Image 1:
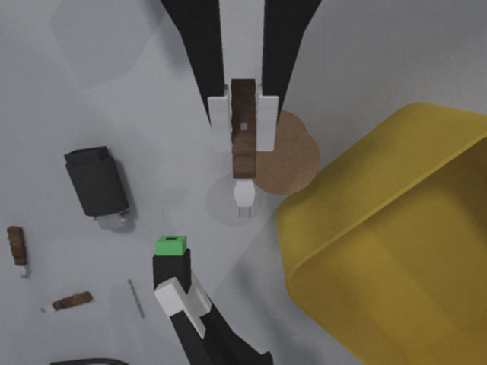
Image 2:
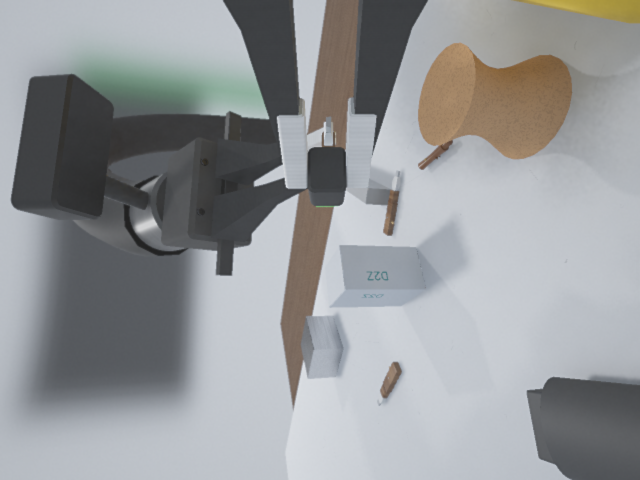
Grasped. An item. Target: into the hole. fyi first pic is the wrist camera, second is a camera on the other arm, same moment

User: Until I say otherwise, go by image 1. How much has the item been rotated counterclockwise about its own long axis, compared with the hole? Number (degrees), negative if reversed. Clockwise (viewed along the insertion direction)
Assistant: 1

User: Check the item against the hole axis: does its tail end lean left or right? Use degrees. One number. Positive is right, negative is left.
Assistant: 0
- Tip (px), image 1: [244, 217]
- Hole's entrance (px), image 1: [171, 238]
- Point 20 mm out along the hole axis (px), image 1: [169, 193]
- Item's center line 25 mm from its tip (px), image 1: [244, 159]
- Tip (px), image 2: [328, 121]
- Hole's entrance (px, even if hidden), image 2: [327, 191]
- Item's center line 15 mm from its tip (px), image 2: [328, 138]
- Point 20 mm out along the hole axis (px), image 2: [327, 205]
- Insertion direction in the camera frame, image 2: [-0.02, -0.17, -0.98]
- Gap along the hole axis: 9.0 mm
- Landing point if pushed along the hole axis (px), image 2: [328, 110]
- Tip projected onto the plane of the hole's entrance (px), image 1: [245, 237]

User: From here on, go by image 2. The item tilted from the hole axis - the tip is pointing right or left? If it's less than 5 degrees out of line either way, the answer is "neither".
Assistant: neither
